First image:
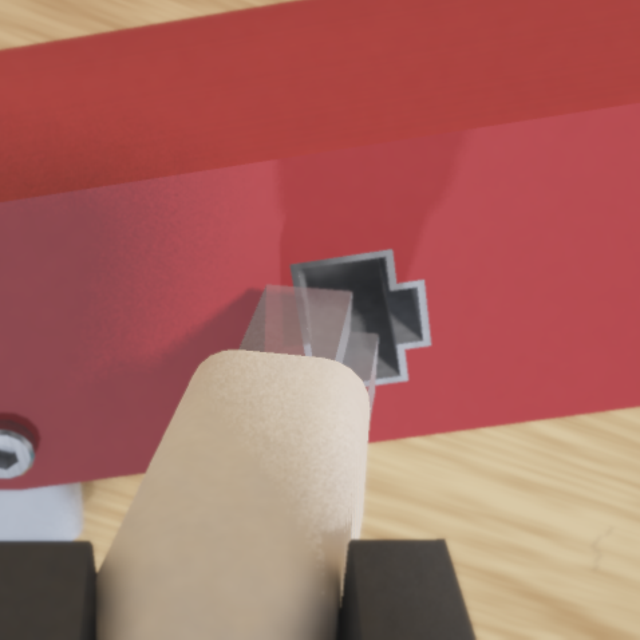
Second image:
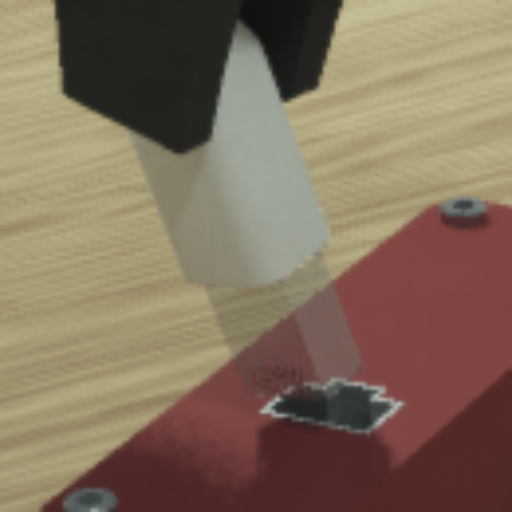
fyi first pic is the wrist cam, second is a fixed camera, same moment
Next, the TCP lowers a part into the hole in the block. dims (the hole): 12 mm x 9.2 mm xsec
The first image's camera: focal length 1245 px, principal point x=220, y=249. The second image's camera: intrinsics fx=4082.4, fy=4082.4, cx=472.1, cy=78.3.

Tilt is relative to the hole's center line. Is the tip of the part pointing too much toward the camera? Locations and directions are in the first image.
No
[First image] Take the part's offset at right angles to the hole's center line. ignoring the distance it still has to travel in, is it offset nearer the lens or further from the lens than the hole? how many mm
nearer the lens, 0.8 mm
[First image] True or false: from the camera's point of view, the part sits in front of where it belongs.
True
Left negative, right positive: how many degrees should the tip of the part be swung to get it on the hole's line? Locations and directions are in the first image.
-9°
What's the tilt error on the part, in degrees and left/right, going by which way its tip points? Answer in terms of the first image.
9° right
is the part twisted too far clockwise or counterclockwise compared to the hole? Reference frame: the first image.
clockwise
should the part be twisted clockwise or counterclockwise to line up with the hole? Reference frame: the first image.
counterclockwise
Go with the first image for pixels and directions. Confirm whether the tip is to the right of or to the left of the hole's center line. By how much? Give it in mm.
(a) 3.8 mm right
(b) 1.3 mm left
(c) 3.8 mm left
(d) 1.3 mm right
c
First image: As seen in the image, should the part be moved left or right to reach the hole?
Right
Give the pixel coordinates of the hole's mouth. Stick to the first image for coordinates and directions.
x=350, y=323
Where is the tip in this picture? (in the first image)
x=306, y=355
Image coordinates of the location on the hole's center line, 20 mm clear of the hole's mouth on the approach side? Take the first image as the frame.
x=377, y=493
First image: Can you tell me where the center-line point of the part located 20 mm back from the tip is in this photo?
x=266, y=486
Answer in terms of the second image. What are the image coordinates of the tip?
x=305, y=382
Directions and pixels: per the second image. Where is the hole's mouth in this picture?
x=332, y=407
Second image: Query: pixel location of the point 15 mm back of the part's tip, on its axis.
x=259, y=260
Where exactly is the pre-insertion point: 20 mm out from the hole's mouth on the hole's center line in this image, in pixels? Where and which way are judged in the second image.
x=323, y=235
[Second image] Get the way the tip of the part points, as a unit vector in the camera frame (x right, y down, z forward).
[0.30, 0.87, 0.38]
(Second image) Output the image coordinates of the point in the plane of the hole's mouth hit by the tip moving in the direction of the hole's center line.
x=307, y=420
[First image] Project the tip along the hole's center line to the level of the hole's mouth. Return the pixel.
x=303, y=321
